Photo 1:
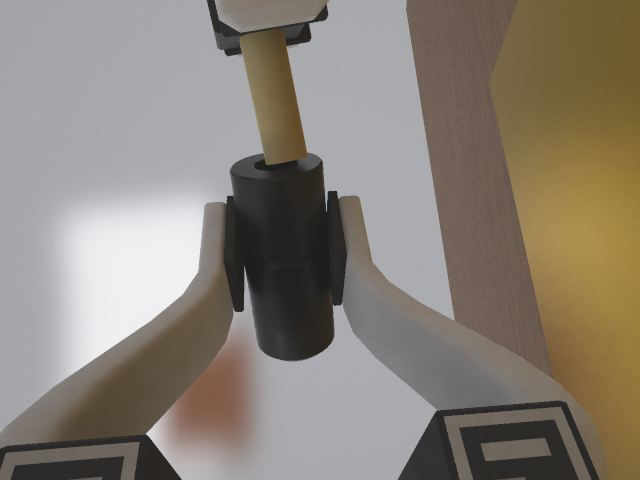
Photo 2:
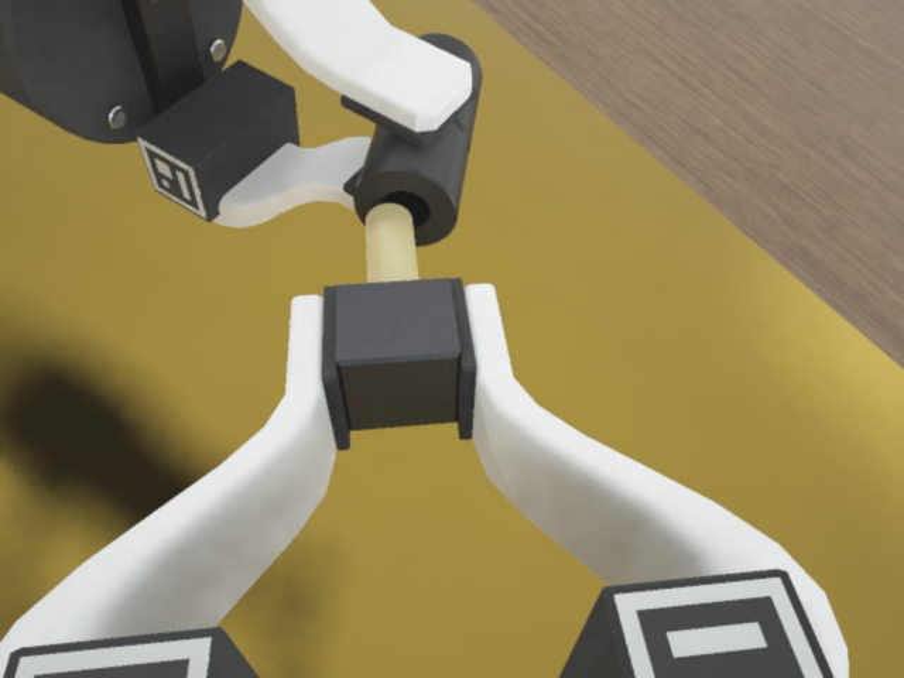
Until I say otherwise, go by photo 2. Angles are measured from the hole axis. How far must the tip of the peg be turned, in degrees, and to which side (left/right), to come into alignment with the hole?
12 degrees, right

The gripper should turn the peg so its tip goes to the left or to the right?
So the tip goes to the right.

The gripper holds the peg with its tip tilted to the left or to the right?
The tip is tilted to the left.

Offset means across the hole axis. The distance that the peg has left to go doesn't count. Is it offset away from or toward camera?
Away

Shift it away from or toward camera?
Toward

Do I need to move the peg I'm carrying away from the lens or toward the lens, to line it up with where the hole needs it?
I need to move it toward the lens.

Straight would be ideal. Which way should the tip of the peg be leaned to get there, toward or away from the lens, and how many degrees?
Toward the lens, 8°

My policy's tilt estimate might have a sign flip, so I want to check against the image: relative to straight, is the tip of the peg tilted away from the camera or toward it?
The tip is tilted away from the camera.

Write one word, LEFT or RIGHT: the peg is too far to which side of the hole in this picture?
LEFT

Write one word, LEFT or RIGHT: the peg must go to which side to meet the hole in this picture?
RIGHT

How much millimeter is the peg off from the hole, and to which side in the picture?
2.1 mm to the left
